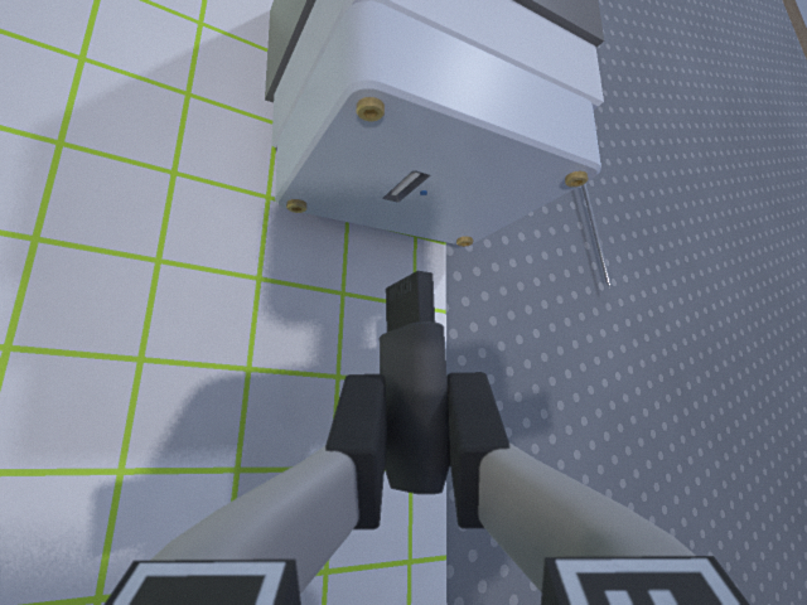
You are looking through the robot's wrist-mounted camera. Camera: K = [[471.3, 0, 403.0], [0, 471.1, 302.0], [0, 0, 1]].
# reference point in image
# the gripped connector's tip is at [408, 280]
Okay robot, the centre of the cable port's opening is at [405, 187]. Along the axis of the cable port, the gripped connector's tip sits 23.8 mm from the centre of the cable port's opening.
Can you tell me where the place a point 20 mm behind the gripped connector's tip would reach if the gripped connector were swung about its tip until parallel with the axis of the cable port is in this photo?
[410, 366]
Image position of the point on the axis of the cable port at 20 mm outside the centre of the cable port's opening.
[407, 264]
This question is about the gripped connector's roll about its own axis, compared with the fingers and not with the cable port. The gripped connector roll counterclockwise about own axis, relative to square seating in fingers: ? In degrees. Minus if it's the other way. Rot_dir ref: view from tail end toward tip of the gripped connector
-31
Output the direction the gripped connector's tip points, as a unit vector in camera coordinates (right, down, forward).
[-0.03, -0.97, 0.25]
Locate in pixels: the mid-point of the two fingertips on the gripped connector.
[416, 405]
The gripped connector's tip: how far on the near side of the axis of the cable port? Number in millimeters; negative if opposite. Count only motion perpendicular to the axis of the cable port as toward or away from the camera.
0
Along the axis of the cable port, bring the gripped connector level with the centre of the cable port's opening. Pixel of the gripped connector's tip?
[405, 188]
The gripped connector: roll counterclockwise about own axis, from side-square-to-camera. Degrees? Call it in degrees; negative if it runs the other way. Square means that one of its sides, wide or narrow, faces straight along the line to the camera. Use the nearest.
-31
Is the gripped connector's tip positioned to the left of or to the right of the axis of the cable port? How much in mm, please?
0 mm
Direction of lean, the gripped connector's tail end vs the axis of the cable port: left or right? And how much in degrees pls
1 degree right
